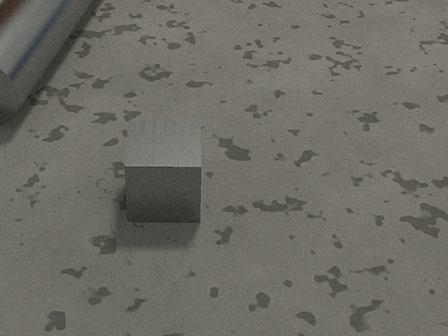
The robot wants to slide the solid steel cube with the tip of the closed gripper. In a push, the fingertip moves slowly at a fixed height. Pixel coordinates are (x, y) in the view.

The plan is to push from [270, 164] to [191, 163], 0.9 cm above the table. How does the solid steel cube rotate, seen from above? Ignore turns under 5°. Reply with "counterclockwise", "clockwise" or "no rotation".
counterclockwise
